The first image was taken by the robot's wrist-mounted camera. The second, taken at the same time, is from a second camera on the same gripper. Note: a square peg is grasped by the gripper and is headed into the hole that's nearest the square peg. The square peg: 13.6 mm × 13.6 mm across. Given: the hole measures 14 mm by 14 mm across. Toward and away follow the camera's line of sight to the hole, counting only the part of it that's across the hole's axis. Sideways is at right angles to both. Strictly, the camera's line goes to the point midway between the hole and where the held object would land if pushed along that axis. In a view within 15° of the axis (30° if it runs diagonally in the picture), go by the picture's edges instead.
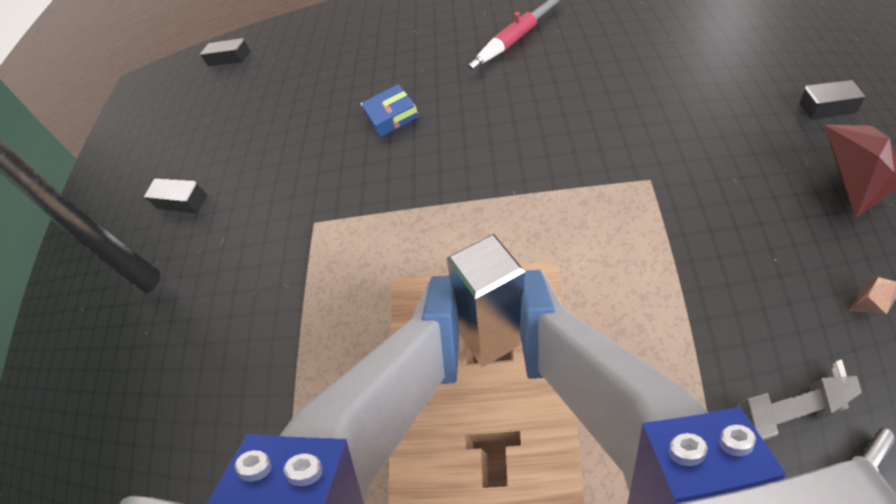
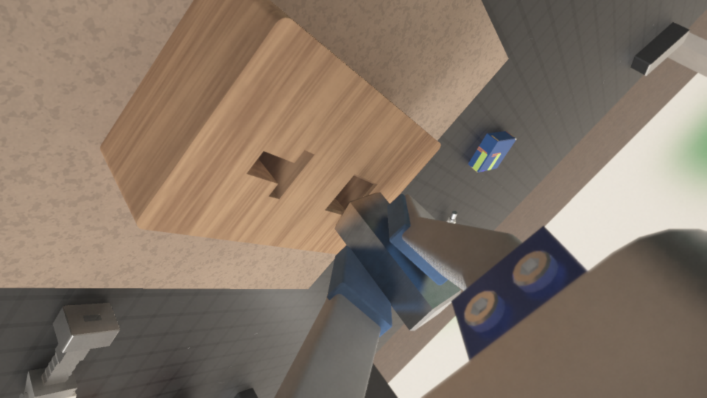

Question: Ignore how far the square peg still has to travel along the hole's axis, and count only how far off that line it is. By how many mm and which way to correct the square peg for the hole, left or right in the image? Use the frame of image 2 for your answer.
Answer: 1.6 mm right
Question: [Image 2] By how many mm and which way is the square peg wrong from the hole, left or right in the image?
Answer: 1.6 mm left
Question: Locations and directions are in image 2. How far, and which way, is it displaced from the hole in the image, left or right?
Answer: 1.6 mm left
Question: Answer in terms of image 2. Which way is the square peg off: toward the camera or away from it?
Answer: Toward the camera, 1.6 mm.
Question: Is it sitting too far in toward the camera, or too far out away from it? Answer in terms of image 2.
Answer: Too far in toward the camera
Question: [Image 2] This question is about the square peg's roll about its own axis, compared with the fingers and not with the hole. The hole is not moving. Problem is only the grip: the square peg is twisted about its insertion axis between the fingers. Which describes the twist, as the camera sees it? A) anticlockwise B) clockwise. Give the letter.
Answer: A
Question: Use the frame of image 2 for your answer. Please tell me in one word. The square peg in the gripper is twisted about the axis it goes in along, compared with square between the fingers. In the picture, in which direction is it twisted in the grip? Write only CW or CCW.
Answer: CCW
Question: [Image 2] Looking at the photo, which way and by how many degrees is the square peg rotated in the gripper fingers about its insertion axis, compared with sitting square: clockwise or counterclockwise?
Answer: counterclockwise, 29°
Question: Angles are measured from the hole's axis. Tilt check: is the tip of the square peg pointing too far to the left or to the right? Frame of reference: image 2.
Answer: right
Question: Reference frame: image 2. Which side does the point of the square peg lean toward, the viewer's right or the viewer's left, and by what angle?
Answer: The viewer's right, 4°
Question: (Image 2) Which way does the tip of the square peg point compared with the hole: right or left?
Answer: Right
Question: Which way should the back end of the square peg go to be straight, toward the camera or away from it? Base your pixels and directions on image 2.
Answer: Toward the camera, by 8°.
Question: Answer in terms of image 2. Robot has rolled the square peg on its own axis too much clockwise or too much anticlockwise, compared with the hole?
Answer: anticlockwise
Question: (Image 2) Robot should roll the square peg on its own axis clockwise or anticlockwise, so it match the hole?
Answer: clockwise
